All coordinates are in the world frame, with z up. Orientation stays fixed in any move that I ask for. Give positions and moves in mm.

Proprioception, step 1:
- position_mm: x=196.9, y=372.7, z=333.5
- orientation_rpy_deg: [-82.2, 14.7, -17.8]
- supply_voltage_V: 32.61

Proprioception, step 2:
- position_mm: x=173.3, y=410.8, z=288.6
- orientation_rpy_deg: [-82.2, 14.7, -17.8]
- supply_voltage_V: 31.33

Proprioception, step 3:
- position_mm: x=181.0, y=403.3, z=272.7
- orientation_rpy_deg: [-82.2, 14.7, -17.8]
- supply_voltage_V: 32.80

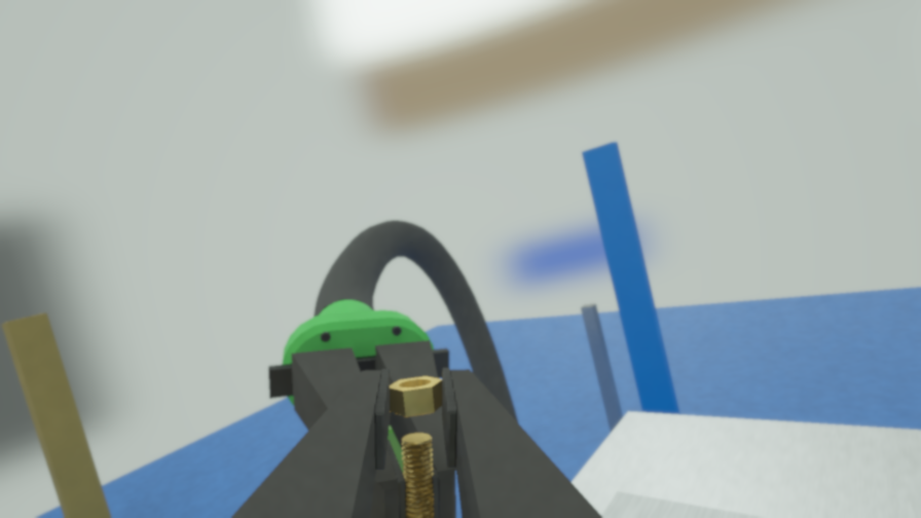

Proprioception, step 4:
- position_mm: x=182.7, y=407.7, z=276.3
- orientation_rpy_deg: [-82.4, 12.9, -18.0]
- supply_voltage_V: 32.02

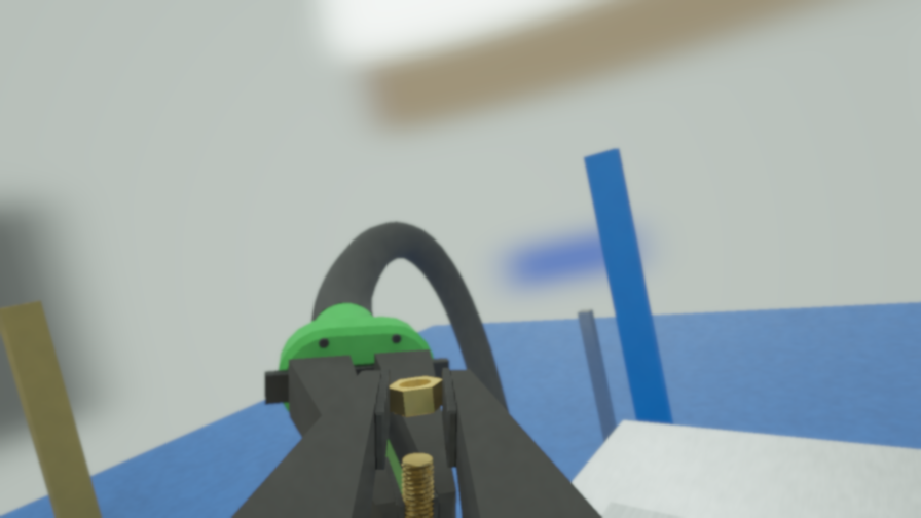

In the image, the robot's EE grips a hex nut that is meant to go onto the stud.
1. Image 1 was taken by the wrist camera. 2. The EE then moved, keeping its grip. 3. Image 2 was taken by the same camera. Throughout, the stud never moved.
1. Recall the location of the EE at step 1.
x=196.9, y=372.7, z=333.5
